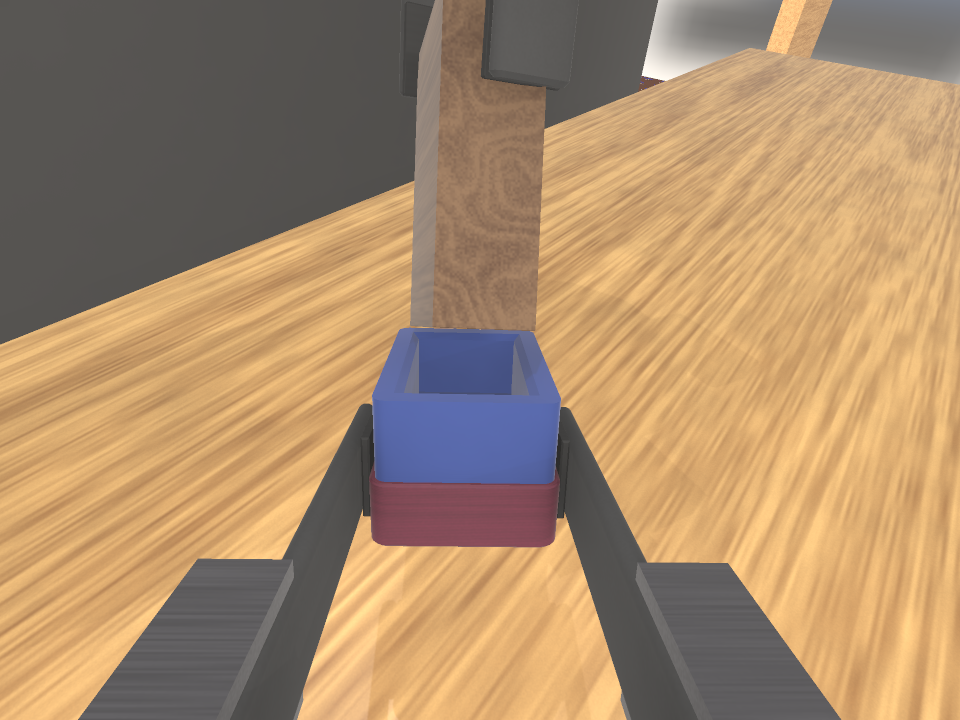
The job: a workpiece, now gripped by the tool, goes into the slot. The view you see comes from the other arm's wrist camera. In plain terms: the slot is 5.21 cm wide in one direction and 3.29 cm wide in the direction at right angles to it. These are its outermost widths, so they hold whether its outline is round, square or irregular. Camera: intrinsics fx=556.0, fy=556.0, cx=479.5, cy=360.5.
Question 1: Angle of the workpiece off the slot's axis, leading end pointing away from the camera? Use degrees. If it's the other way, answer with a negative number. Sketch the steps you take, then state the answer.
If it were straight, the workpiece would be seen about 74° from end-on
It's seen about 90° from end-on
Its back end leans 90 - 74 = 16° away from the camera, so its leading end points towards the camera
Answer: -16

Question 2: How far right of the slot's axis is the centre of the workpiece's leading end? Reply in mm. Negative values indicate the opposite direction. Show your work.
Leading end at [465, 328], slot at [466, 358]
Gap along the axis ≈ 8.1 mm
Pushed straight in, it lands at [465, 353]
Its miss has a component of 1.9 px left
Scale that way ≈ 3.28 px/mm
Offset = 1.9 / 3.28 = 0.6 mm
Answer: -0.6

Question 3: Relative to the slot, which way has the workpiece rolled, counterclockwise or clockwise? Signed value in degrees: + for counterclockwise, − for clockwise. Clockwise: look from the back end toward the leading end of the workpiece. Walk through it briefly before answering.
Across its leading end, its midline runs from [419, 326] to [509, 329]
Matched to the slot, that would run from [419, 326] to [511, 330]
So it's rolled about 12° counterclockwise
Answer: +12

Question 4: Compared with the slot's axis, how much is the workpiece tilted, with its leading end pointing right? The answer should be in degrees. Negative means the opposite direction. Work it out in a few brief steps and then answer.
Leading end at [465, 328]
50 mm back along its center line: [471, 160]
If it were straight, that would be at [469, 152]
The difference has a component of 2.4 px right
At about 3.49 px/mm, that's 2.4 / 3.49 = 0.7 mm
Its back end leans asin(0.7 / 50) = 1° that way, so its leading end points left
Answer: -1

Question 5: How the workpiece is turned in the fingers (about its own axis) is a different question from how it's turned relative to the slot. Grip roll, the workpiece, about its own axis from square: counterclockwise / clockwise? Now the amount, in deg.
Clockwise, 16 degrees

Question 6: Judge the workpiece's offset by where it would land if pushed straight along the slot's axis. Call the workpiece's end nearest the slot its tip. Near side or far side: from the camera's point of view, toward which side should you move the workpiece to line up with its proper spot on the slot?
Near side

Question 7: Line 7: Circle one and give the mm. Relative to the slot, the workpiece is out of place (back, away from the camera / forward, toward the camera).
Back, away from the camera, 5.0 mm

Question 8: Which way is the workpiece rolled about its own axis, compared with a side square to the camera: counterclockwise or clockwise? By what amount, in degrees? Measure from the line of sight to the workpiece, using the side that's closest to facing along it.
Counterclockwise, 13 degrees
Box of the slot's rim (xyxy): [402, 333, 531, 392]
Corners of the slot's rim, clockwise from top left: [418, 333], [514, 335], [531, 392], [402, 390]
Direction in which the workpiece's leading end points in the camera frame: [-0.04, 1.00, 0.06]
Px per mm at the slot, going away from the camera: 1.1
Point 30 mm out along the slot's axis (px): [469, 258]
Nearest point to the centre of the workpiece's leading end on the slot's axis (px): [467, 332]
